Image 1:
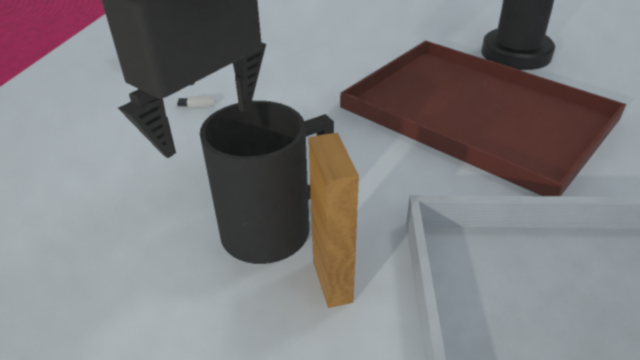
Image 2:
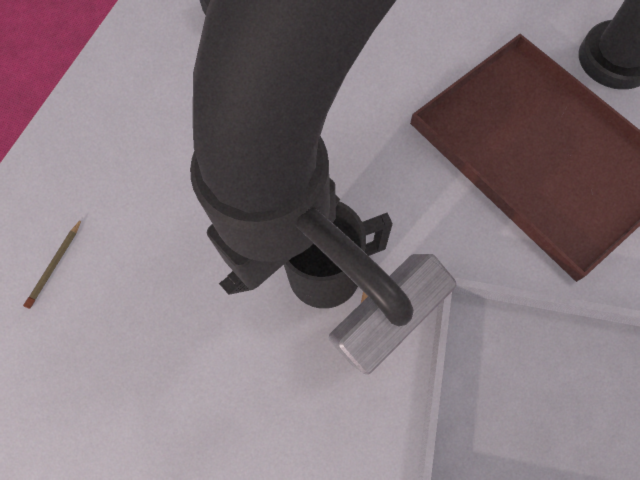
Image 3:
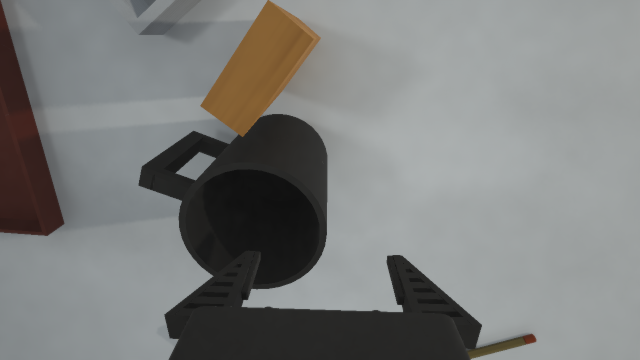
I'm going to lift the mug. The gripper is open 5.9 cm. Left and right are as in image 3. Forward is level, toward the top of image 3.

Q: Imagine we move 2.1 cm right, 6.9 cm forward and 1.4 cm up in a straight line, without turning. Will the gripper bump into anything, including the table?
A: No
